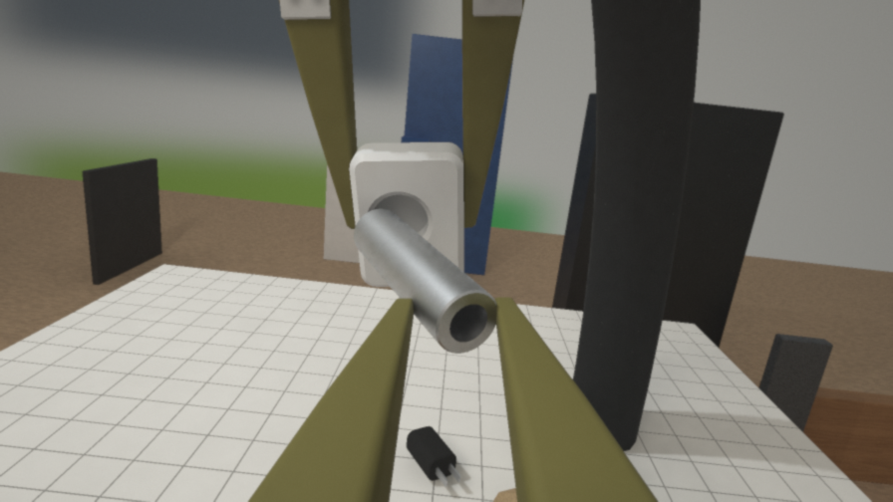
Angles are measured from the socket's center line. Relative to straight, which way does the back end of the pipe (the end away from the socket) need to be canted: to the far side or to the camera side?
Far side
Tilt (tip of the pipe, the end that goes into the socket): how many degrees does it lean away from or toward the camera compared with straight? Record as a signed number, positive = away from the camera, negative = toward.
11°
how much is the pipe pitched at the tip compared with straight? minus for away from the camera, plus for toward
-11°
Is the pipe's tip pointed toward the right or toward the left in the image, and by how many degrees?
Toward the left, 26°
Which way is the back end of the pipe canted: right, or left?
It's canted right.
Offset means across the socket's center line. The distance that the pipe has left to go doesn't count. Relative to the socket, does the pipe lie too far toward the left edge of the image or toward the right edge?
It lies too far toward the left edge.
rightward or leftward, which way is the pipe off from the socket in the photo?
leftward
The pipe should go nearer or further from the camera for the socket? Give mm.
Nearer, 3.8 mm.
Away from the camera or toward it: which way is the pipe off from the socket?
away
